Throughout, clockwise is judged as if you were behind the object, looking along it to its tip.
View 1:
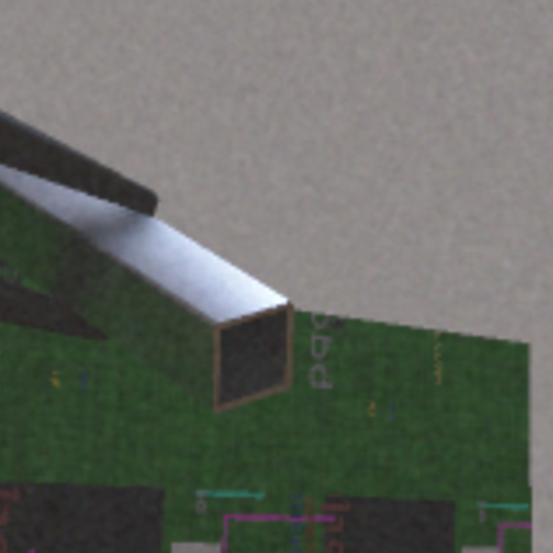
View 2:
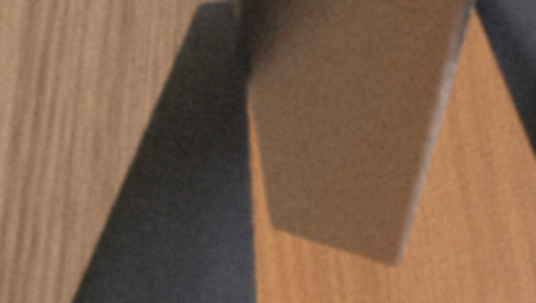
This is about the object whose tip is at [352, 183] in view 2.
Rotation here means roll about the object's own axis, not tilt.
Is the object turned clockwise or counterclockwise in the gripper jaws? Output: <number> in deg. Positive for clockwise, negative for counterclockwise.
22
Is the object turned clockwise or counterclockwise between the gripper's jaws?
clockwise
